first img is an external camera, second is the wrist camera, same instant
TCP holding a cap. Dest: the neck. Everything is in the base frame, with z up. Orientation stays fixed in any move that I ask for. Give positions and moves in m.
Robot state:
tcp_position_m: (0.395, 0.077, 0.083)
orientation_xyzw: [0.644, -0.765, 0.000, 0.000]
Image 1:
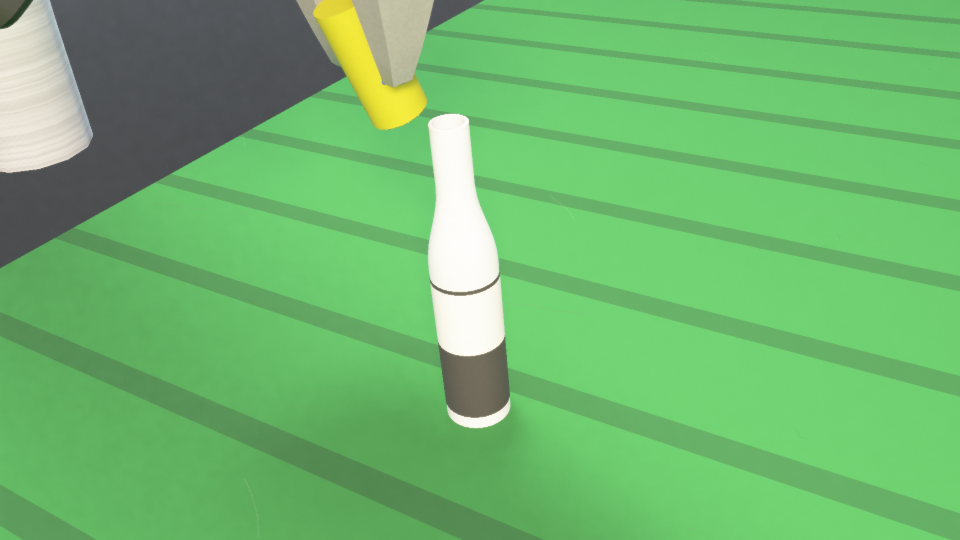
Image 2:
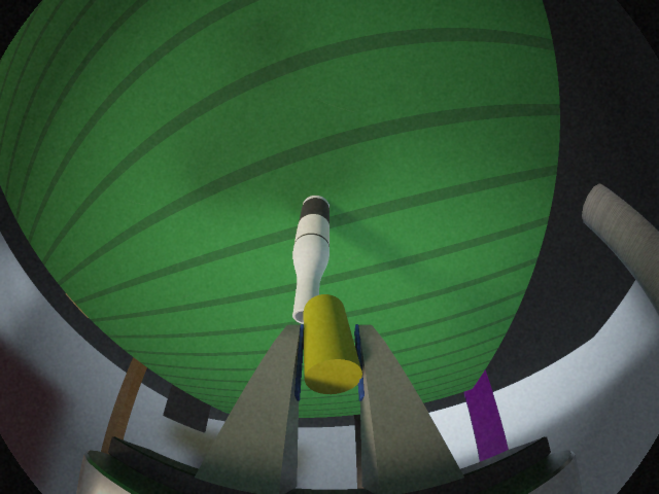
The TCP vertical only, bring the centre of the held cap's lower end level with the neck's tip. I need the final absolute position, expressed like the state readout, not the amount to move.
(0.395, 0.077, 0.079)

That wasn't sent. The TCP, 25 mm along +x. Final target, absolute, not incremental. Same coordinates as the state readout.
(0.420, 0.077, 0.083)
